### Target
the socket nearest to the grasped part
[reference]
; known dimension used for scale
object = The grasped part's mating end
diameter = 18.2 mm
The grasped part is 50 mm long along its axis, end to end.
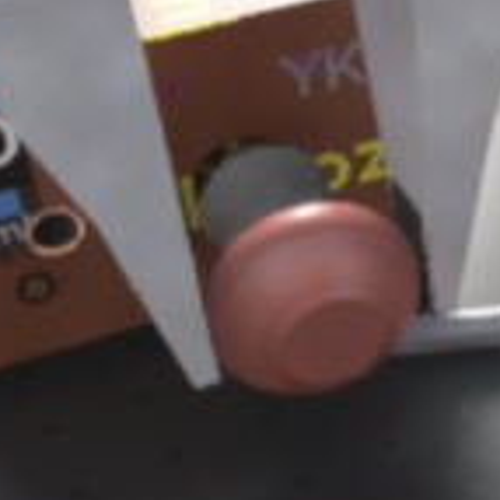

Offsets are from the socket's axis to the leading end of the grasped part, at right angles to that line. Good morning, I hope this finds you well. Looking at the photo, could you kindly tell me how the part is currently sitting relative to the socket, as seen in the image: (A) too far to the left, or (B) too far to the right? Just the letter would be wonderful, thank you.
B

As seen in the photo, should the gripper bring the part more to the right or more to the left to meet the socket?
It should bring it more to the left.

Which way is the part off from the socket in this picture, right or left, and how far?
Right, 2 mm
